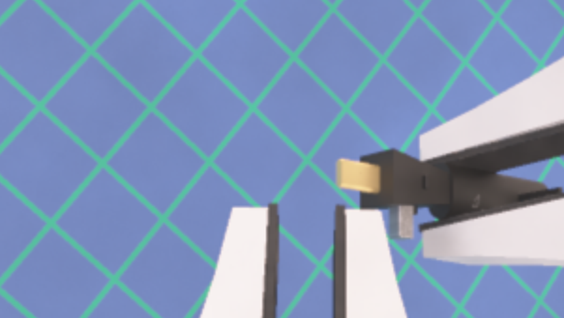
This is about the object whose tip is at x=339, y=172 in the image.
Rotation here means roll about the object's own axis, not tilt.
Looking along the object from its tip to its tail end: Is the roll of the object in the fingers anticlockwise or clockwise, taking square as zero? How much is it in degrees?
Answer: clockwise, 2°
